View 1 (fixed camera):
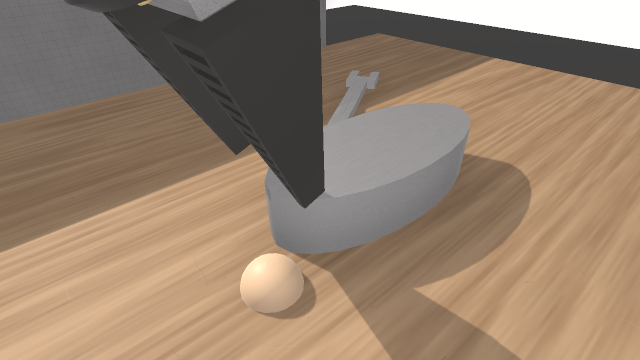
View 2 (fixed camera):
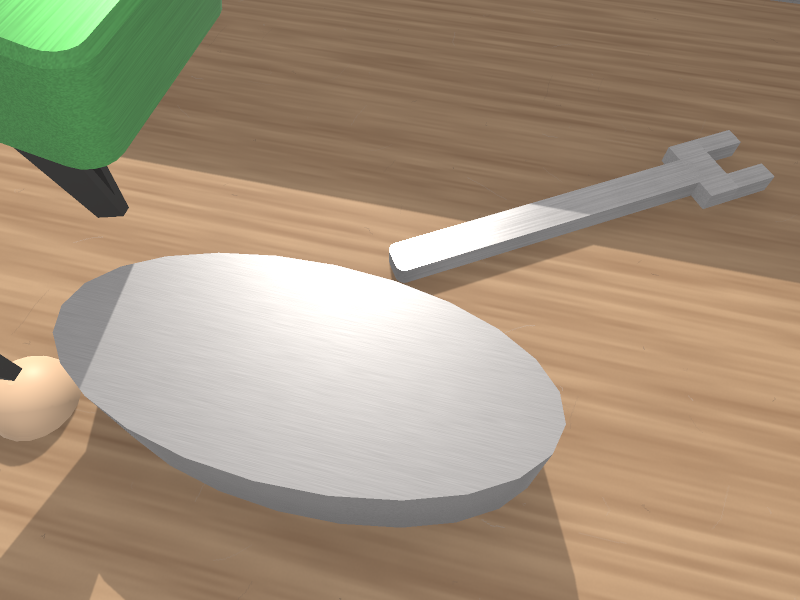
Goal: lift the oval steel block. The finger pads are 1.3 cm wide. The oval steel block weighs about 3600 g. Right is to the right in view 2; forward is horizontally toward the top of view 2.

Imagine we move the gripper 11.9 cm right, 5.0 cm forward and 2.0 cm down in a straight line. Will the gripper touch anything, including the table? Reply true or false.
true
